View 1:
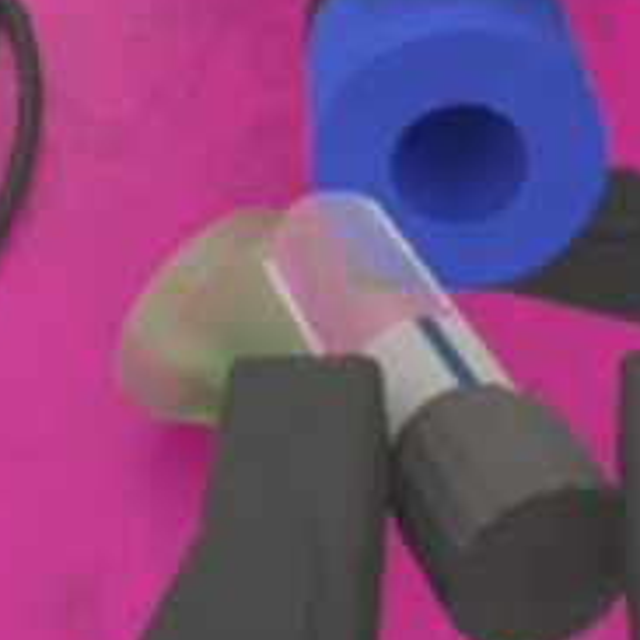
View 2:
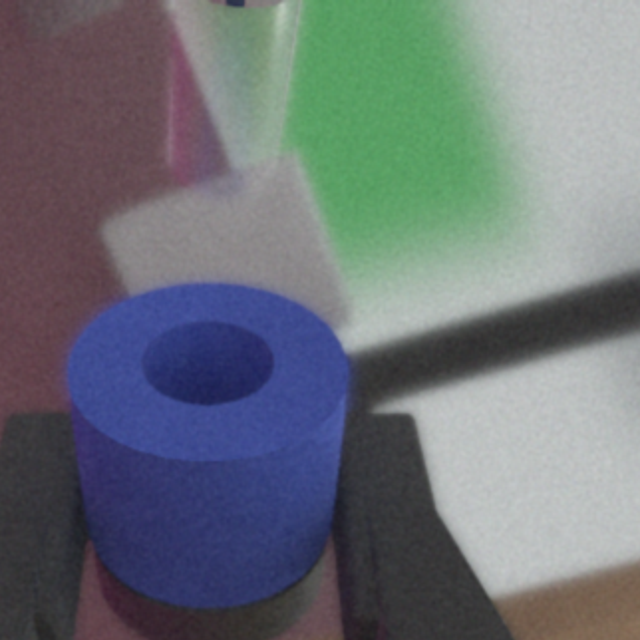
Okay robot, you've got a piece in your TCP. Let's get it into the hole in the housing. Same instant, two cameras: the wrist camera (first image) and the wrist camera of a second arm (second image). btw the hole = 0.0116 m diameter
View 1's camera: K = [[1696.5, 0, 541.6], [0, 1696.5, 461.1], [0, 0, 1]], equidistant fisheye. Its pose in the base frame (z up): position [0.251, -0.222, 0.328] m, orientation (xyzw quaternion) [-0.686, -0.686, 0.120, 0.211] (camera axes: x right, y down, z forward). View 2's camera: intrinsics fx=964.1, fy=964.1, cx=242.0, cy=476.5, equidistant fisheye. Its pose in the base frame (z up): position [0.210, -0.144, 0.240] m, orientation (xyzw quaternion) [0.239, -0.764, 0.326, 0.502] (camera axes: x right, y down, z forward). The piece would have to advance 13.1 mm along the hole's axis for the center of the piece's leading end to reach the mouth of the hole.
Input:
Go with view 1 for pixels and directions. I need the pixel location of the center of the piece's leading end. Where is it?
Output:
[326, 244]
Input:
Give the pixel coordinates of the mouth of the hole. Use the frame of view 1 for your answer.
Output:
[460, 165]
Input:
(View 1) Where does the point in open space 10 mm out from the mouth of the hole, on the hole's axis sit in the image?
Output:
[472, 229]
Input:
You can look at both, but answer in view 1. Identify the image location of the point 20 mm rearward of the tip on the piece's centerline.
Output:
[417, 380]
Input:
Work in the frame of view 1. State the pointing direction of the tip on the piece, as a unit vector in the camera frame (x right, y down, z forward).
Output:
[-0.40, -0.55, 0.73]
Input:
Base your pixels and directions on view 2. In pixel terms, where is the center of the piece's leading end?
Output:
[221, 165]
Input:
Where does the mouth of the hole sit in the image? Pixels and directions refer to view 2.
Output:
[207, 360]
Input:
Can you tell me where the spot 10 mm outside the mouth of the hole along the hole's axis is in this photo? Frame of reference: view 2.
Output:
[207, 264]
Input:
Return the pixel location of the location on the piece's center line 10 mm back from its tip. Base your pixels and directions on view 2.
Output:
[229, 77]
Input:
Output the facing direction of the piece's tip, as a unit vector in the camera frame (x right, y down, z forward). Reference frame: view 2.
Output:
[-0.08, 0.48, 0.87]
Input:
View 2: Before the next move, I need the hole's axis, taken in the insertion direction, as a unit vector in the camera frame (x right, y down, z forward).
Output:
[-0.02, 0.70, 0.72]
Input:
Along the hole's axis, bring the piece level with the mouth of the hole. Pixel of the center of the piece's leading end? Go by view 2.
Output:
[220, 286]
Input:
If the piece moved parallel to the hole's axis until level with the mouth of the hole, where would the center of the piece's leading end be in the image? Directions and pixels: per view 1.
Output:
[320, 158]
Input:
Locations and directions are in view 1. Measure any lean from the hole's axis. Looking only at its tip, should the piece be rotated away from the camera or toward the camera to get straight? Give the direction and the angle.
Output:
Toward the camera, 2.0°
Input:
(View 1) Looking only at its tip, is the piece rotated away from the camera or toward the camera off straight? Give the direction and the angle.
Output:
Away from the camera, 2.0°
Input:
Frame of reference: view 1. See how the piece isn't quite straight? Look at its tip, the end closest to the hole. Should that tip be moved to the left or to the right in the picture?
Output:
Right
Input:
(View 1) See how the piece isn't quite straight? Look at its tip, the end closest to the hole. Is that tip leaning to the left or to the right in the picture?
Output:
Left
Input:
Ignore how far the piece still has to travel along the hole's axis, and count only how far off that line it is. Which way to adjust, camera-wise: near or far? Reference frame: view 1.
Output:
Far.
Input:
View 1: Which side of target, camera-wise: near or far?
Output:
Near.
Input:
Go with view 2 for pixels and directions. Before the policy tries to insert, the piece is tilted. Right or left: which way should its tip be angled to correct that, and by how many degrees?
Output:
Right, 3.5 degrees
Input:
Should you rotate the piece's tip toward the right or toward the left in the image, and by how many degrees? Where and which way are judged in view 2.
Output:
Toward the right, 3.5°
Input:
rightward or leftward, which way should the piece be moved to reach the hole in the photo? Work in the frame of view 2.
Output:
leftward
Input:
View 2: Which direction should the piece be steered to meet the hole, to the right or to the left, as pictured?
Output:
It should be steered to the left.
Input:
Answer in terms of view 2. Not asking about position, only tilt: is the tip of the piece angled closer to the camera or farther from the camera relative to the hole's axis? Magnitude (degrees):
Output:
15.5° farther
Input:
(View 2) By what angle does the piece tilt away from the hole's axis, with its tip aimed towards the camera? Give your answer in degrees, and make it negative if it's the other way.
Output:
-15.5
